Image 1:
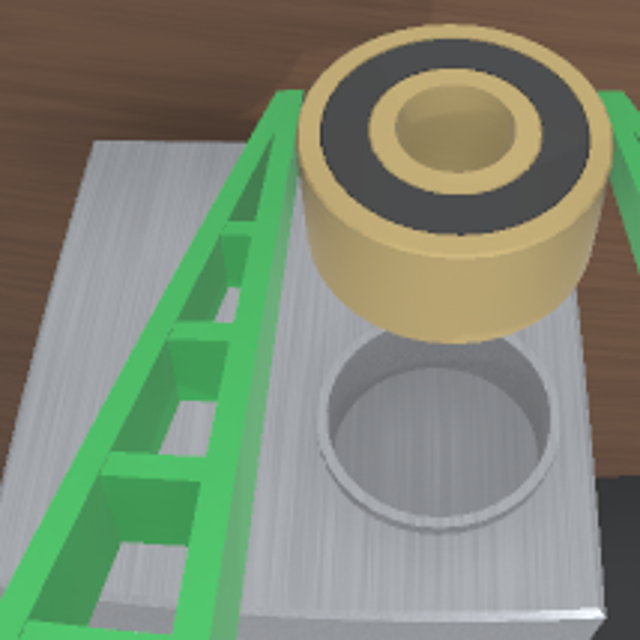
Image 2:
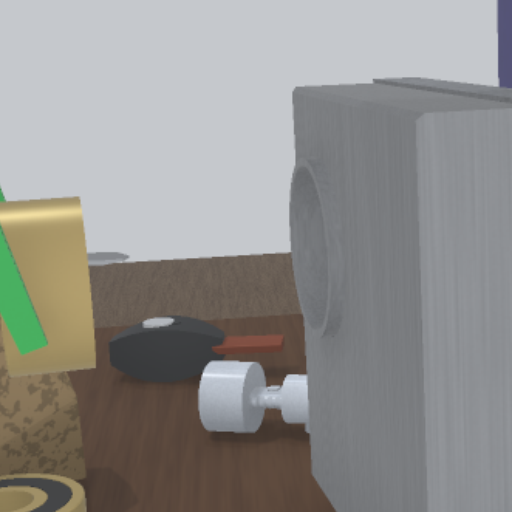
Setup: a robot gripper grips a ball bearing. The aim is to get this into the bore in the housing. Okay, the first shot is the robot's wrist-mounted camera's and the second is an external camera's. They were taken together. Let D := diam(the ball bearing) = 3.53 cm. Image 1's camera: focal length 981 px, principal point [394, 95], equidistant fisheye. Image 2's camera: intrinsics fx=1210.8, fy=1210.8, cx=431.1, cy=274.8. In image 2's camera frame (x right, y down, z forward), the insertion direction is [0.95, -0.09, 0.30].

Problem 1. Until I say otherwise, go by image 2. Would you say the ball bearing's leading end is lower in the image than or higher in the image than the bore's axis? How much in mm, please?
Lower, 3.0 mm
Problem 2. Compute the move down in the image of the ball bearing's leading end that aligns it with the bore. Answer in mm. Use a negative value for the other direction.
-3.0
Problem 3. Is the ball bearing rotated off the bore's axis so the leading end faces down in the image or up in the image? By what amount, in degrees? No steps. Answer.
0 degrees
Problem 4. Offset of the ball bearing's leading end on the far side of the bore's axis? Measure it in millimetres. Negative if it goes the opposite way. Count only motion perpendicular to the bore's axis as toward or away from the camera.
0.6
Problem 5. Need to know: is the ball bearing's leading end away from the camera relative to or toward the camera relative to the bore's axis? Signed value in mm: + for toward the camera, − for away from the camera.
-0.6
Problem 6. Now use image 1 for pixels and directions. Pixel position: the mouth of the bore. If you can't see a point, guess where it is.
[439, 413]
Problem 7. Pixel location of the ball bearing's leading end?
[450, 220]
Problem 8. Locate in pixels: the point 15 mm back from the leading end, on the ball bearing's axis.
[455, 137]
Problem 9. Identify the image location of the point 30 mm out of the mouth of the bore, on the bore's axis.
[445, 313]
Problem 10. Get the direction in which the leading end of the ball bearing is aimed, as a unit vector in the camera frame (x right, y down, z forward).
[0.01, 0.71, 0.70]
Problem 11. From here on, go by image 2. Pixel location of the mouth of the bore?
[308, 248]
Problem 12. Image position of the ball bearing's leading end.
[87, 282]
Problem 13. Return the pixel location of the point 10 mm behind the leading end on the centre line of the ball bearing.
[35, 286]
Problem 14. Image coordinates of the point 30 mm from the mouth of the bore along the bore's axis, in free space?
[167, 260]
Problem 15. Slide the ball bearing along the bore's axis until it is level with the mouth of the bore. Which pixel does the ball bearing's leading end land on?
[309, 262]
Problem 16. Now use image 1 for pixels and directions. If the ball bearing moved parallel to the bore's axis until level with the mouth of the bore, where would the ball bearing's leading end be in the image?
[439, 397]
